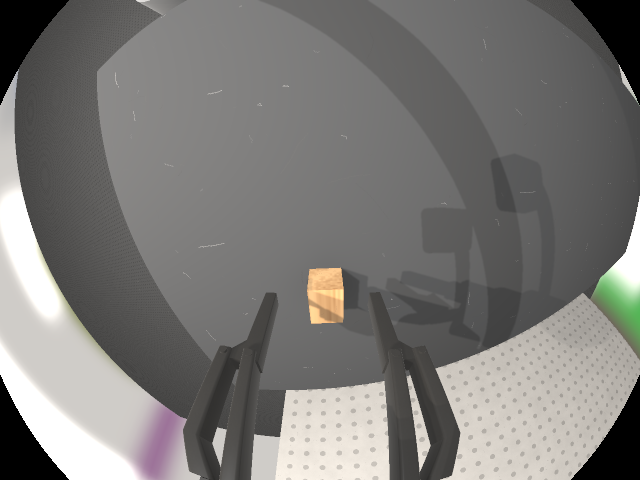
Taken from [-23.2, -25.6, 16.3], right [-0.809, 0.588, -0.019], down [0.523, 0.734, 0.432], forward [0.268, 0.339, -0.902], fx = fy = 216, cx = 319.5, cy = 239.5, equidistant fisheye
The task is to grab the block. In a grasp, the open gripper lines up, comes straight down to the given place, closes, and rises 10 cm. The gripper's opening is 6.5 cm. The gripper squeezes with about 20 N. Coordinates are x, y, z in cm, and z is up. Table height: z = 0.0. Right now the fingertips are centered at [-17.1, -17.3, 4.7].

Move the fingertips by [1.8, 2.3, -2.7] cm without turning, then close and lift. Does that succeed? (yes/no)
yes

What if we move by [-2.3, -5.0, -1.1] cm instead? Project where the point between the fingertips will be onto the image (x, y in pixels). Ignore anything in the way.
[305, 222]

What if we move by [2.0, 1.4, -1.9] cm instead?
[312, 305]

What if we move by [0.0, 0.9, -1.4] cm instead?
[329, 295]
